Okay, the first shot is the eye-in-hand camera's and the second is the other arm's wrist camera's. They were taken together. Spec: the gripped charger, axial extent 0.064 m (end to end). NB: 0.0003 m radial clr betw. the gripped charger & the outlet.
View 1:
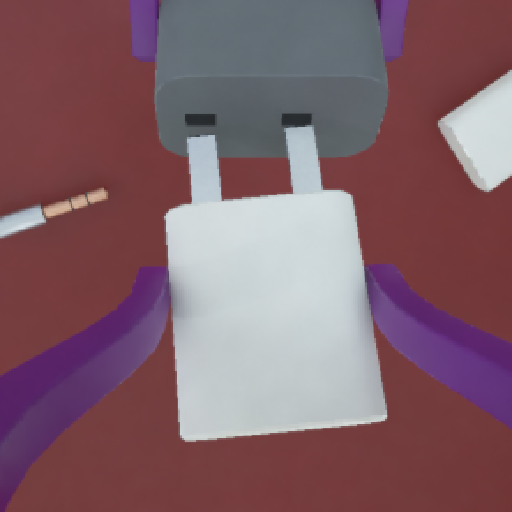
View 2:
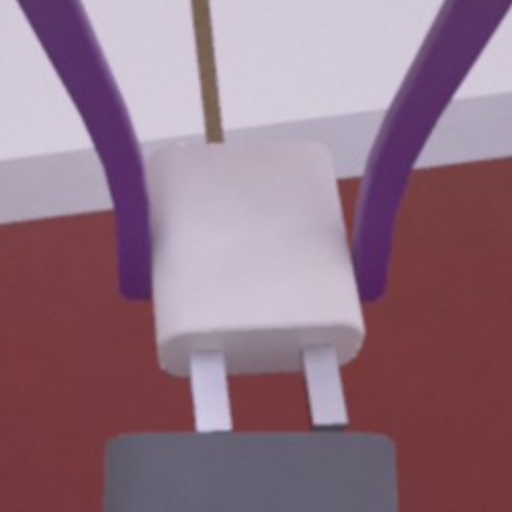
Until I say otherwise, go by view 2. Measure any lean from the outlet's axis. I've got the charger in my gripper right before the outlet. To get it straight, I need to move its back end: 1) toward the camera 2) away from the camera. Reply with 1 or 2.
1

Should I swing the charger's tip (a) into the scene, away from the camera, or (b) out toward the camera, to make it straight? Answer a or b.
a

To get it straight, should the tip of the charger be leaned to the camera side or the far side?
Lean it 11° to the far side.

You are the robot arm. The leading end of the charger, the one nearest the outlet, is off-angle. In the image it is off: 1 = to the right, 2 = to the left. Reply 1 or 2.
1
